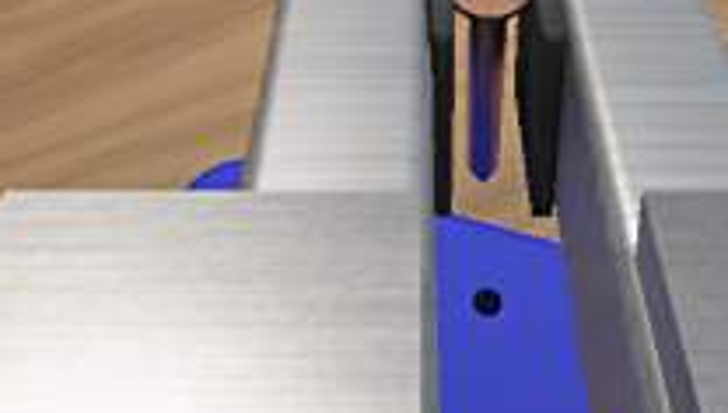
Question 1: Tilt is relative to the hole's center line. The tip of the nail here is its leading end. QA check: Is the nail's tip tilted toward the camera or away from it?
The tip is tilted 5° away from the camera.
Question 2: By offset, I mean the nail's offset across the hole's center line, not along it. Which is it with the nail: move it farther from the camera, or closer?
Move it farther from the camera, 1 mm.
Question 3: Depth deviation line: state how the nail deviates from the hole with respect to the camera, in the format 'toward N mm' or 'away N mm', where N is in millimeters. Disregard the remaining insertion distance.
toward 1 mm
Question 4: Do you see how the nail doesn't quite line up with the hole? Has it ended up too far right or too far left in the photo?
It's ended up too far left.
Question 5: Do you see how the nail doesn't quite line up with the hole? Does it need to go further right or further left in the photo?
It needs to go further right.
